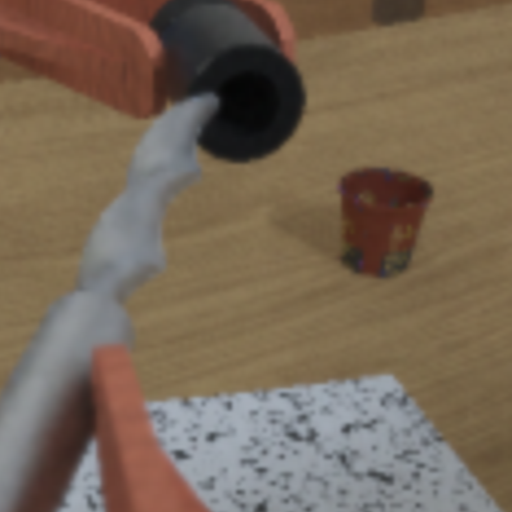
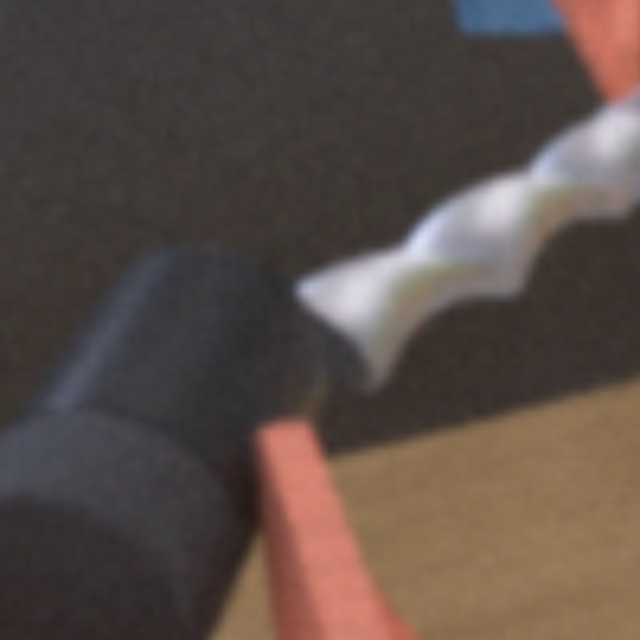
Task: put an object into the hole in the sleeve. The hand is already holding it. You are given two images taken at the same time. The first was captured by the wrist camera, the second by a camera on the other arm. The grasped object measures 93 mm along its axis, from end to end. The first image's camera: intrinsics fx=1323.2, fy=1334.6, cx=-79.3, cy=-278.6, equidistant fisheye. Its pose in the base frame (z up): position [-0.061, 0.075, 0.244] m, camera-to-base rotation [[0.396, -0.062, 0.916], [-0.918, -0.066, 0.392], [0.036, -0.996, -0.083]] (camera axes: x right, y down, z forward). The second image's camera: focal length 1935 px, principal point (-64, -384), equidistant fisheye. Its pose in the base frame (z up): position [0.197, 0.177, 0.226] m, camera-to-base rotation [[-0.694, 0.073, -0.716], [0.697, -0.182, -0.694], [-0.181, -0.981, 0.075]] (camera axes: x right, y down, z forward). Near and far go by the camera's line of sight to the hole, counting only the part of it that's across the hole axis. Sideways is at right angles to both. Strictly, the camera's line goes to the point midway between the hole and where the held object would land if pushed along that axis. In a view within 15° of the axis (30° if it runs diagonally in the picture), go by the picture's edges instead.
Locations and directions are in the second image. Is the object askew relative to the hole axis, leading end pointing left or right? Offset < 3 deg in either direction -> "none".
Left
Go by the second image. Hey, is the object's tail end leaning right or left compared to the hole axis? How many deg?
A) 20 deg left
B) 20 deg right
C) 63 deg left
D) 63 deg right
B
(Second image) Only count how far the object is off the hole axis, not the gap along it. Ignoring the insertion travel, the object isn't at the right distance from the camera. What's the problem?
It's too close to the camera.
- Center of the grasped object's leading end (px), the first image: (190, 115)
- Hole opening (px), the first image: (246, 104)
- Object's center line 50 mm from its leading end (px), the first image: (94, 319)
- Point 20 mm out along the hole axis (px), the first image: (284, 153)
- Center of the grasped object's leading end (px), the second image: (325, 345)
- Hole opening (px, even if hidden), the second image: (209, 352)
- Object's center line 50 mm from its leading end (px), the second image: (617, 160)
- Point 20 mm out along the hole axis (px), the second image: (272, 242)
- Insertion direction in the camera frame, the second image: [-0.36, 0.08, -0.93]
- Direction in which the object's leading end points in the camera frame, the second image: [-0.67, 0.02, -0.74]
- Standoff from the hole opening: 2 mm
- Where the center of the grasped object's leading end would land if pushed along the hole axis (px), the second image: (321, 355)
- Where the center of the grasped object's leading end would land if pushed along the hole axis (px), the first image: (188, 111)
